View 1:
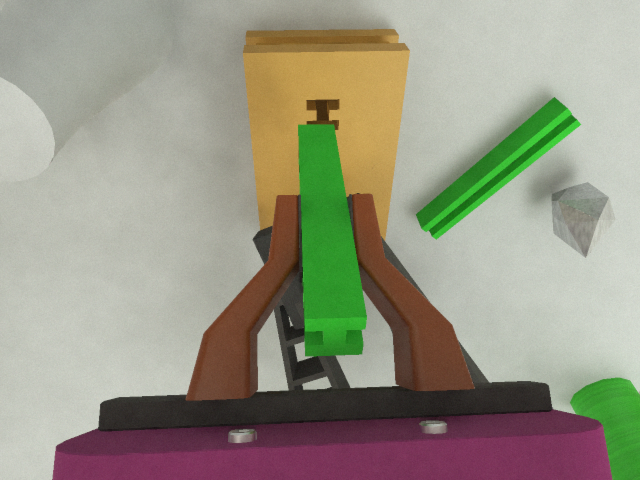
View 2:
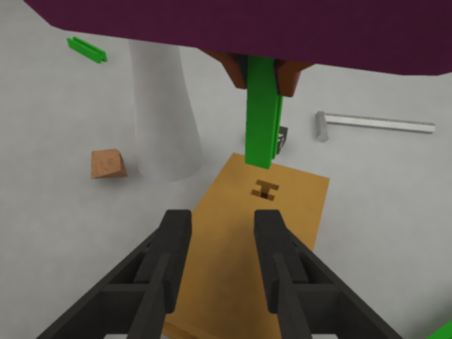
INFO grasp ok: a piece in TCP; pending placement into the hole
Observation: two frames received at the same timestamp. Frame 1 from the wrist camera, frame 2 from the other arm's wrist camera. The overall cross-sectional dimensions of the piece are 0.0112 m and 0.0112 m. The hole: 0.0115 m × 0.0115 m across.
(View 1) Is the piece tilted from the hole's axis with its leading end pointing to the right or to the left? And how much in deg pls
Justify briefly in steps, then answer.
Leading end at [315, 140]
50 mm back along its center line: [325, 242]
If it were straight, that would be at [331, 242]
The difference has a component of 5.4 px to the left
At about 4.27 px/mm, that's 5.4 / 4.27 = 1.3 mm
Its rear end leans asin(1.3 / 50) = 1° that way, so its leading end points to the right
=> Right, 1°
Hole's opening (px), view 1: [322, 115]
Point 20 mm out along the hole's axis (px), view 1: [328, 142]
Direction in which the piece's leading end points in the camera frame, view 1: [-0.06, -0.63, 0.77]
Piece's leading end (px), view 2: [260, 159]
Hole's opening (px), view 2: [264, 189]
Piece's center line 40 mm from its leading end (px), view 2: [267, 72]
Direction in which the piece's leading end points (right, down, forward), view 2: [0.02, 0.76, 0.64]
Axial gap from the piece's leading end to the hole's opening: 18.0 mm
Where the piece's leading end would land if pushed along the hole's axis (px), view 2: [257, 187]
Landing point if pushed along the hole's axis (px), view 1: [312, 116]
